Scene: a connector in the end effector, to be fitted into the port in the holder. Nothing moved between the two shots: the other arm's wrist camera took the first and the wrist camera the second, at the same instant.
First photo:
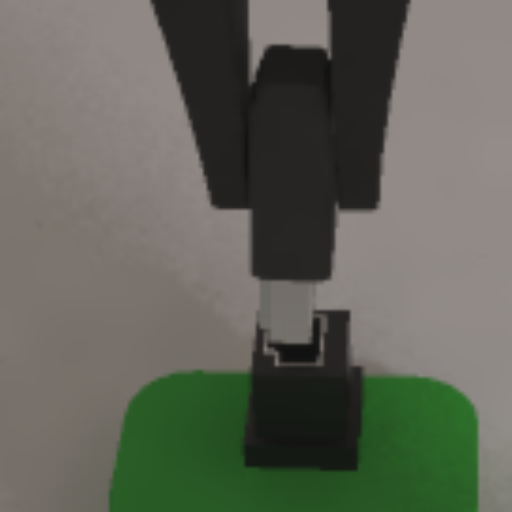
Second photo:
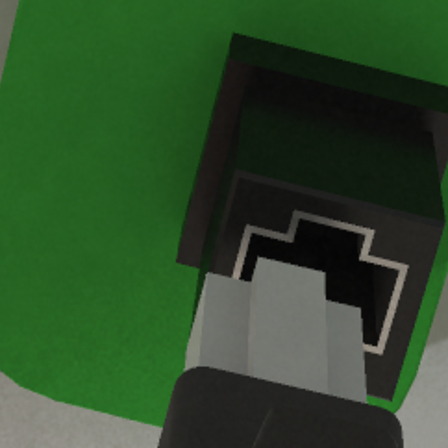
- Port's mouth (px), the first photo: (300, 340)
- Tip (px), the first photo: (293, 321)
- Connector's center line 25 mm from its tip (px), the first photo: (293, 207)
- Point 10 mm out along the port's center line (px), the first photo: (298, 298)
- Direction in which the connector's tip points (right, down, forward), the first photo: [0.03, 0.75, 0.66]
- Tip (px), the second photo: (273, 326)
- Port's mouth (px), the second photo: (314, 289)
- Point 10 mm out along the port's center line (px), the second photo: (313, 365)
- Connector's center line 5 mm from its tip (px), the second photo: (272, 369)
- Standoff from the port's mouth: 7.5 mm
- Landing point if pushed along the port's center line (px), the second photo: (276, 271)
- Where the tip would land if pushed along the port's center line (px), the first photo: (295, 353)

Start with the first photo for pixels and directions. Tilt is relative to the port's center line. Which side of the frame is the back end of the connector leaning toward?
Right

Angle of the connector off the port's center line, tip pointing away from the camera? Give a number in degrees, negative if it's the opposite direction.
-1

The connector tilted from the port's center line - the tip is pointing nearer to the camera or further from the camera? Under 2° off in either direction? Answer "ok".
ok

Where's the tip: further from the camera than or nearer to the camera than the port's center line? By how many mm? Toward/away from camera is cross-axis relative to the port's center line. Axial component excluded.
Nearer, 3.2 mm

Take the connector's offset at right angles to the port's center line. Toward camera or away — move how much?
3.2 mm away from the camera.

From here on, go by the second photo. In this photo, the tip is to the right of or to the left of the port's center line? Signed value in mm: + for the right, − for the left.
-3.1

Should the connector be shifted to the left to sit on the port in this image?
No
